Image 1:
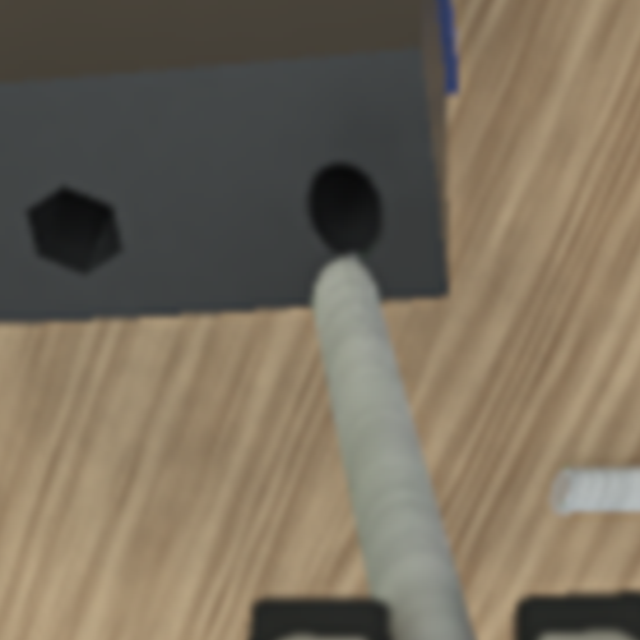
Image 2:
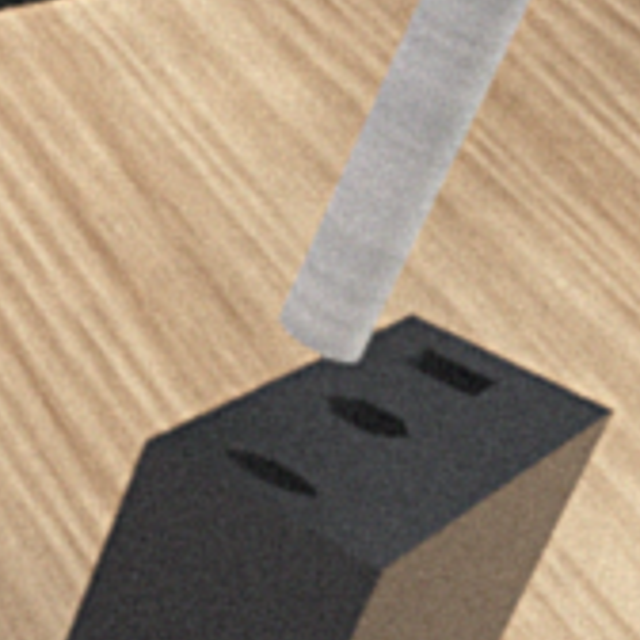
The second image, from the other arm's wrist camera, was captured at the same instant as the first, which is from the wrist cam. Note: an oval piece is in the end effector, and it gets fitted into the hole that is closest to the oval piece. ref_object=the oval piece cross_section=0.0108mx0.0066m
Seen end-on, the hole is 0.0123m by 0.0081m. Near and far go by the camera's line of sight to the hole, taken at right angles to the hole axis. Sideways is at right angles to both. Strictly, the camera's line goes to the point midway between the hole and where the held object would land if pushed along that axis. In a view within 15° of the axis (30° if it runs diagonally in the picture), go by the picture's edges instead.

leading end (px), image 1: (345, 305)
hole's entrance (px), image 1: (344, 212)
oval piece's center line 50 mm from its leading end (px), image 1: (421, 615)
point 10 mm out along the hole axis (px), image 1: (339, 258)
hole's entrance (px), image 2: (272, 469)
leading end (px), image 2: (317, 338)
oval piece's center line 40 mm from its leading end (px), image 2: (452, 45)
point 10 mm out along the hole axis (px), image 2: (302, 398)
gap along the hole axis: 18 mm
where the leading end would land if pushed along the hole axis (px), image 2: (262, 467)
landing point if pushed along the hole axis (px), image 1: (353, 218)
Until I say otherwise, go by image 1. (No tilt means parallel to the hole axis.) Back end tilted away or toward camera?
toward
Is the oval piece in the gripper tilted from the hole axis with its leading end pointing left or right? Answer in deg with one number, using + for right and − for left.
-9
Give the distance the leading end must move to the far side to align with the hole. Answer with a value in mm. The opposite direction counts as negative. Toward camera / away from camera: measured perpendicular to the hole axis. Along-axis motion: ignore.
-1
